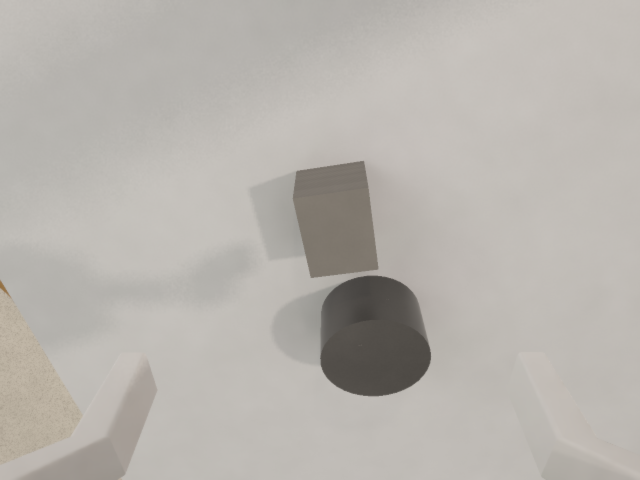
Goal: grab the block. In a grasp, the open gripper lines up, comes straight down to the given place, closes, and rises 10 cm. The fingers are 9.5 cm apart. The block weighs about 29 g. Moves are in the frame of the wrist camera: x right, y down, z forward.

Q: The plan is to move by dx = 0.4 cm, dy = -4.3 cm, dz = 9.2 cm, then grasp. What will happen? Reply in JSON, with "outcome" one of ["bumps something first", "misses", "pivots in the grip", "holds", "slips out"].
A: {"outcome": "holds"}

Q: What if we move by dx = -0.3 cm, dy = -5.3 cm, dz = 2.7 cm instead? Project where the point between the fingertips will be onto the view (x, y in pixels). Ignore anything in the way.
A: (320, 183)

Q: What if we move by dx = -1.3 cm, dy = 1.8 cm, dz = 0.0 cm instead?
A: (280, 439)

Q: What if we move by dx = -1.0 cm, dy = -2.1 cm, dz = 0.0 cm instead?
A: (293, 293)

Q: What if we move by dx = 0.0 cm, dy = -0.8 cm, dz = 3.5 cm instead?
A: (328, 320)

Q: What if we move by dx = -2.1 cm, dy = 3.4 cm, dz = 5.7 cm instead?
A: (274, 418)

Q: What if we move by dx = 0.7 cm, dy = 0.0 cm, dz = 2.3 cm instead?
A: (350, 351)

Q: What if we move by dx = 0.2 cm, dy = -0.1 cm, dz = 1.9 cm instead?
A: (334, 350)
